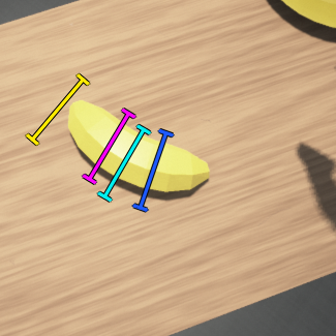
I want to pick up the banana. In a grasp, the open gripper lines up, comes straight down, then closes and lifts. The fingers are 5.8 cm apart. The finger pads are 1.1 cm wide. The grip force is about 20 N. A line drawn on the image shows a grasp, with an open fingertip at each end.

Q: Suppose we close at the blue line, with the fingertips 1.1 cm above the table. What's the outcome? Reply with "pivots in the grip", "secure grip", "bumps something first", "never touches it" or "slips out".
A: secure grip
